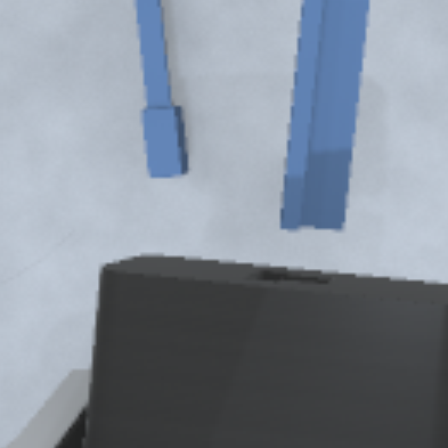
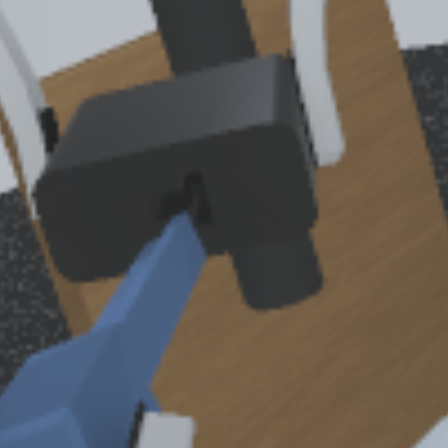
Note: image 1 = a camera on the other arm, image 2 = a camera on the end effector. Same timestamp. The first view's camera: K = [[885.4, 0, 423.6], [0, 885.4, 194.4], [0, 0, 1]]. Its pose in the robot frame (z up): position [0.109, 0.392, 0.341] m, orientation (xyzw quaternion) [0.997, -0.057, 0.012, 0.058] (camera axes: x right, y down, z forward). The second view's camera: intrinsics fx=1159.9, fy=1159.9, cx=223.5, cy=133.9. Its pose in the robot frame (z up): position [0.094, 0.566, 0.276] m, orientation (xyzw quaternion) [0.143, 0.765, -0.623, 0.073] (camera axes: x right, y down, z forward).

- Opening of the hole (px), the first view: (291, 277)
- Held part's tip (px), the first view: (311, 225)
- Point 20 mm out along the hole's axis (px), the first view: (305, 130)
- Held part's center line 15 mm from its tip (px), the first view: (323, 118)
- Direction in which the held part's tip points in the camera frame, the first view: [-0.13, 0.98, 0.17]
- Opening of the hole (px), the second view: (179, 203)
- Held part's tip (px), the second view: (173, 243)
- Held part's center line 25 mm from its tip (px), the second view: (147, 290)
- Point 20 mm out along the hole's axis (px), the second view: (168, 252)
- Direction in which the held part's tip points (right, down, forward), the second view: [0.12, -0.19, 0.97]
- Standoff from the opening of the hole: 7 mm
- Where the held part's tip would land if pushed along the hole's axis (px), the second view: (177, 226)
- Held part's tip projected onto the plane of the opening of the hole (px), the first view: (306, 275)

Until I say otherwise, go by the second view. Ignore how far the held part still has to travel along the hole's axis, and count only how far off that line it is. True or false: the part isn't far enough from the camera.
False

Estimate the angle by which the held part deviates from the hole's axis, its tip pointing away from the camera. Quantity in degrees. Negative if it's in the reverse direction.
7.1

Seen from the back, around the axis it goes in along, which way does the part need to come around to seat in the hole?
Clockwise

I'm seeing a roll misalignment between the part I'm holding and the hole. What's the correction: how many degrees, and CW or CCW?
10.5° CW

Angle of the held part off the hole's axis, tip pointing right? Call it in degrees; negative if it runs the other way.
5.4

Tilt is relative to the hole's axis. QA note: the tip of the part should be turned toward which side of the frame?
Left

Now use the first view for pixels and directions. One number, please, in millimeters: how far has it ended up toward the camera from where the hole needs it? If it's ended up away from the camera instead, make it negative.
-4 mm

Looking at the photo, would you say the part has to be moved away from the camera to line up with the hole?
No

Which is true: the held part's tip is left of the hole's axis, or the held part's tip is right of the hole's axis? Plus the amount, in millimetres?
2 mm right

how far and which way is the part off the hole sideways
2 mm right
